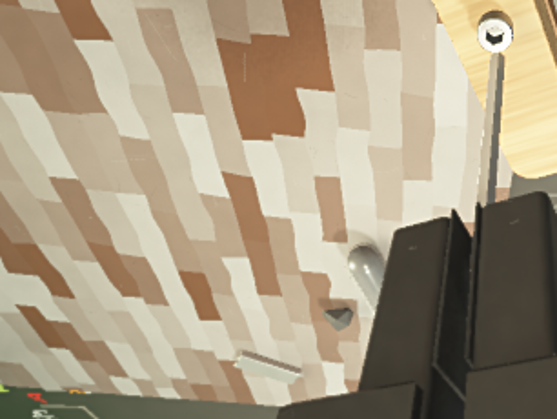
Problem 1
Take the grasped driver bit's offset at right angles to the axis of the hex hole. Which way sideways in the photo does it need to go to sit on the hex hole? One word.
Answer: left
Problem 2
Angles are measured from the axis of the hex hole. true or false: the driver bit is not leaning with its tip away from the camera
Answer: true
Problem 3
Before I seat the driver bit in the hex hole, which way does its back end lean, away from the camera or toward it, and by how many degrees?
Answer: Away from the camera, by 11 degrees.
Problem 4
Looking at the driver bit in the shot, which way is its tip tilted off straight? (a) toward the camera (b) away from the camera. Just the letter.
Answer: a
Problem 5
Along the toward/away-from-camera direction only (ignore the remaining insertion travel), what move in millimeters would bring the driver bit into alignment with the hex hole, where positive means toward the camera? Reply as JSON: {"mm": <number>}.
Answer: {"mm": 1.9}
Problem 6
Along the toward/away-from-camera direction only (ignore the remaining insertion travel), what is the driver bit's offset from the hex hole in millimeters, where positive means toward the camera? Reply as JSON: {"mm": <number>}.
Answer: {"mm": -1.9}
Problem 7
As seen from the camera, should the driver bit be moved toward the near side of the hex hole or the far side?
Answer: near
